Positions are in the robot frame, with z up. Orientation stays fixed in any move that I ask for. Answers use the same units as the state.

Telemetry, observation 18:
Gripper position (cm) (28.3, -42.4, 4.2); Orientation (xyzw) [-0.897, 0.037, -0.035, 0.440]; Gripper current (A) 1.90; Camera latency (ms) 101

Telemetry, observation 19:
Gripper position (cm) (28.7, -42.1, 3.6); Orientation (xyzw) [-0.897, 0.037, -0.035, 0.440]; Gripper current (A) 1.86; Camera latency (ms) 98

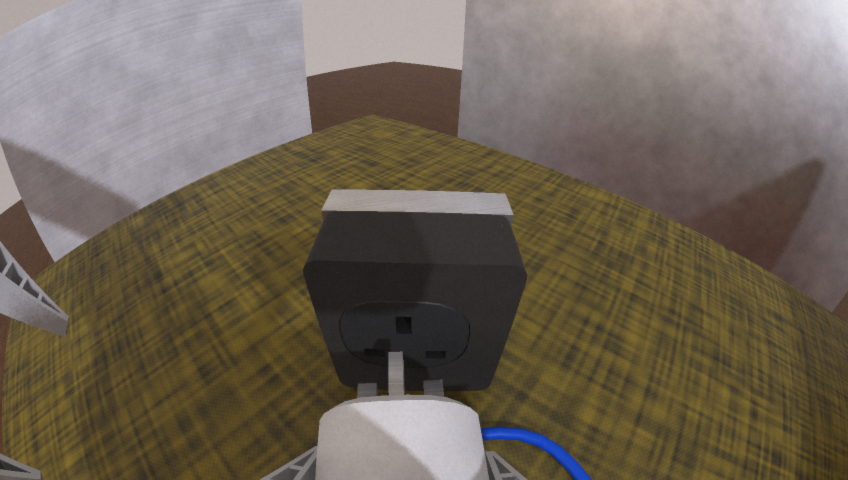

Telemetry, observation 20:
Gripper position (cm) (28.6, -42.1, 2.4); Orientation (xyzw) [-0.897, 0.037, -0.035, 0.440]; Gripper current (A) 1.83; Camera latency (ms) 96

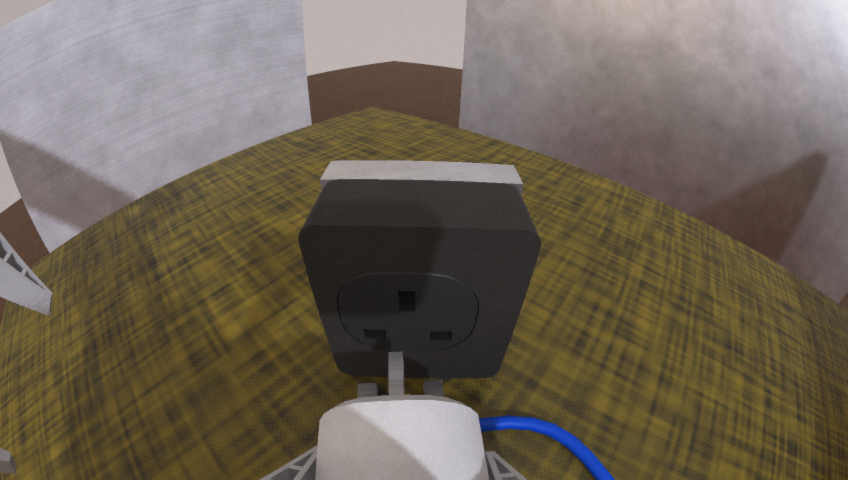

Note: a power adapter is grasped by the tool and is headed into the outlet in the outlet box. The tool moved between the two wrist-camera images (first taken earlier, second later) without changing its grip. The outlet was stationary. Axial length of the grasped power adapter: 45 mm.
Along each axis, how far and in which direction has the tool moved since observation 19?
(-0.1, 0.0, -1.2)

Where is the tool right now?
(28.6, -42.1, 2.4)
